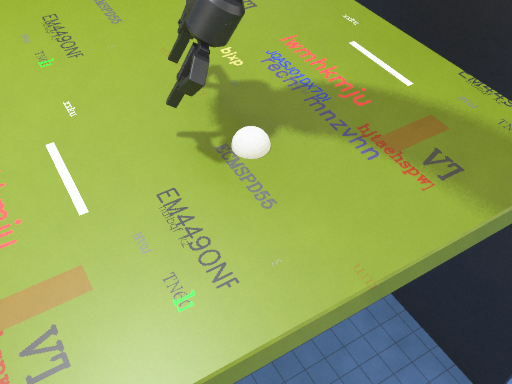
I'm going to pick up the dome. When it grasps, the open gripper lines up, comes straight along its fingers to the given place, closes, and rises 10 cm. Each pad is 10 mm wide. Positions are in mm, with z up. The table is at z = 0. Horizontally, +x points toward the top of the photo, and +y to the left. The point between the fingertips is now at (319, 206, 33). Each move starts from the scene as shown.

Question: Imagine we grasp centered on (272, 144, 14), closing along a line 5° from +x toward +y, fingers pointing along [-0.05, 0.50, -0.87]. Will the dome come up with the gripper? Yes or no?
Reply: No

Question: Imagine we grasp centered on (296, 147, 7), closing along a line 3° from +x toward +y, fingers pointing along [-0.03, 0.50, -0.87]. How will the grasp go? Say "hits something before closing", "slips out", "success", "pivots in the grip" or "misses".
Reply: hits something before closing

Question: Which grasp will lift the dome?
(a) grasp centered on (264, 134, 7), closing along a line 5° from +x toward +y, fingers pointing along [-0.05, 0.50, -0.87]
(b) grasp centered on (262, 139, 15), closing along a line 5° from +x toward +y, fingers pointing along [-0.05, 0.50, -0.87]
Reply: (a)
